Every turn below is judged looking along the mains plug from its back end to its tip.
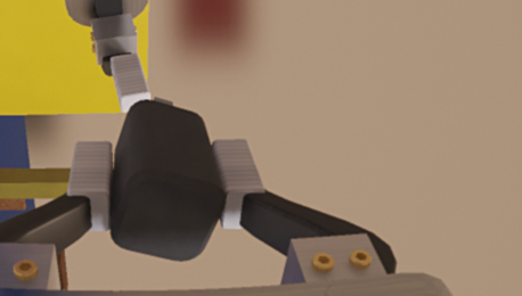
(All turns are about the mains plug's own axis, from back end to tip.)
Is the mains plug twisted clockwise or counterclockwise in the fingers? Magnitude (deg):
clockwise, 18 degrees

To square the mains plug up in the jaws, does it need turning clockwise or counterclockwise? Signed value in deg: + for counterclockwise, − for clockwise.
18
